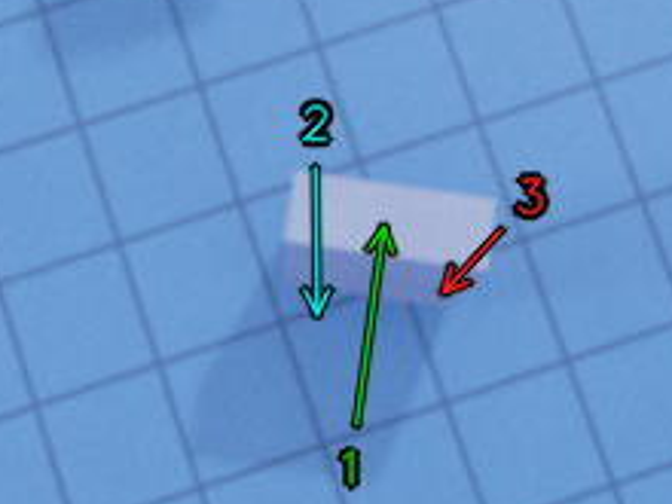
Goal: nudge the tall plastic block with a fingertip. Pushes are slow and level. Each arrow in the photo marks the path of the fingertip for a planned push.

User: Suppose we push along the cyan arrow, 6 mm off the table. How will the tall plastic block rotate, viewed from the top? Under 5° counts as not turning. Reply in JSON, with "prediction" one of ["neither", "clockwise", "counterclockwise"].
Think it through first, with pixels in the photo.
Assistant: The push goes from (315, 167) to (317, 314).
In the photo, it goes mostly down.
The center of mass is at (379, 245). Projected to the push's height, it's at (371, 264).
The push's line passes left of the center of mass.
Pushing down, left of the center of mass, turns it counterclockwise.
Answer: {"prediction": "counterclockwise"}
